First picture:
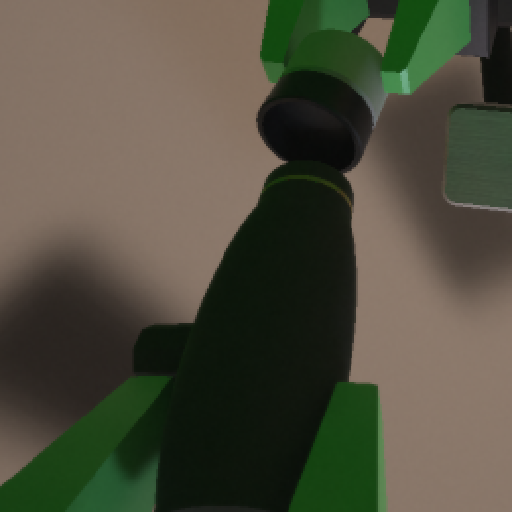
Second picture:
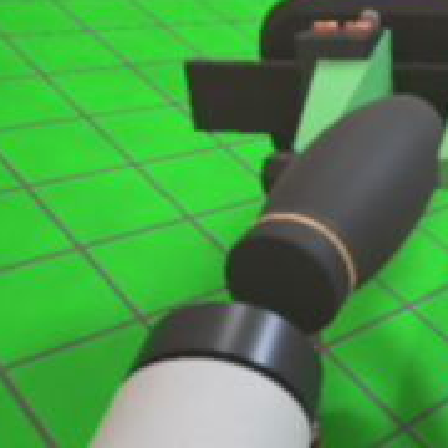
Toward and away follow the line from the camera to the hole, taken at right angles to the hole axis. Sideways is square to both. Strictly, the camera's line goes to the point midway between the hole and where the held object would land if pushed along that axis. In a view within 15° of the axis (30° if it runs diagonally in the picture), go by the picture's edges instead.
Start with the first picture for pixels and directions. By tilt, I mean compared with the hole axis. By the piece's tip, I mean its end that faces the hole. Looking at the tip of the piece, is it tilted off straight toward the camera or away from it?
Away
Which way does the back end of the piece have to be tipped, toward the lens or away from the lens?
Away from the lens
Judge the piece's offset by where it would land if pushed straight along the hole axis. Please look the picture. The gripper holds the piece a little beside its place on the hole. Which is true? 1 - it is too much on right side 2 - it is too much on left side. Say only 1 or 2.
1
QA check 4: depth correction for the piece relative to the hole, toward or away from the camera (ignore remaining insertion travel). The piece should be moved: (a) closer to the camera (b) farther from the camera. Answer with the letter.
a
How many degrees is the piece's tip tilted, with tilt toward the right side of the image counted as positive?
-8°
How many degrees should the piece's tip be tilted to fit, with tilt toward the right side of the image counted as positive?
8°
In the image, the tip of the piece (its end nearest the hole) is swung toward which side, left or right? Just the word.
left
